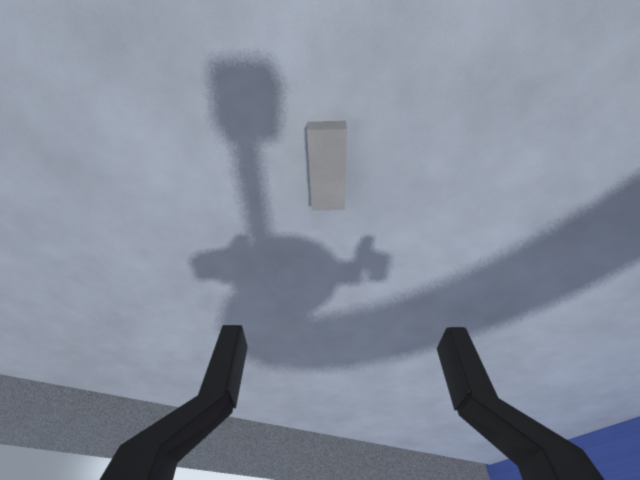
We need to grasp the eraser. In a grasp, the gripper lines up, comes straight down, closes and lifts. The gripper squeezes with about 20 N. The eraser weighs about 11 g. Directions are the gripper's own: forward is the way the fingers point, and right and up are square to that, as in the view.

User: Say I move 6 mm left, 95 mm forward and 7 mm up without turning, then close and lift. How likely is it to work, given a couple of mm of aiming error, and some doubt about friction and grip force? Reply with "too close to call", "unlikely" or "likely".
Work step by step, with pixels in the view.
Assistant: Open fingertips: [262, 191] and [391, 192]
Their height above the table: 15 mm
Way in: clear.
Between the pads: nothing. They close 3 mm short of it.
Answer: unlikely
